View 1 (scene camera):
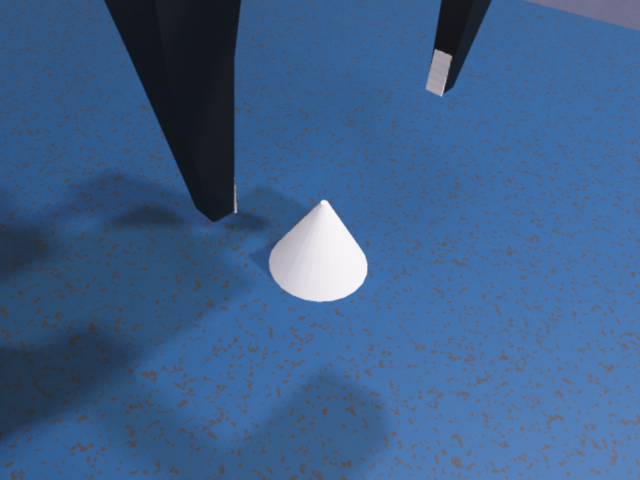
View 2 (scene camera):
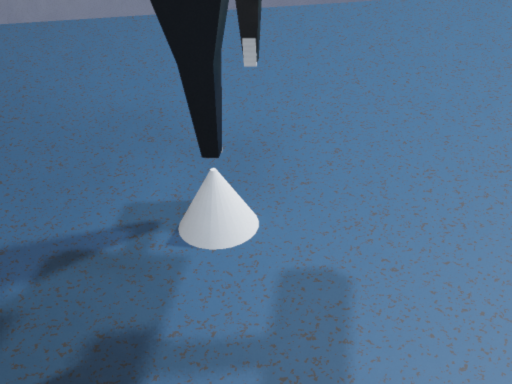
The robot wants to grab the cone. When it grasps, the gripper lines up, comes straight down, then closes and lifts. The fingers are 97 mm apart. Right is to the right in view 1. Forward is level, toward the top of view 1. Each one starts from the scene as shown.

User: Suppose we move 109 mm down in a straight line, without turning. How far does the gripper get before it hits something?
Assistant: About 80 mm

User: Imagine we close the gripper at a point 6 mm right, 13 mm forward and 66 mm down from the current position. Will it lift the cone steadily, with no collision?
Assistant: No

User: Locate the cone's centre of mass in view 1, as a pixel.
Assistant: (319, 248)
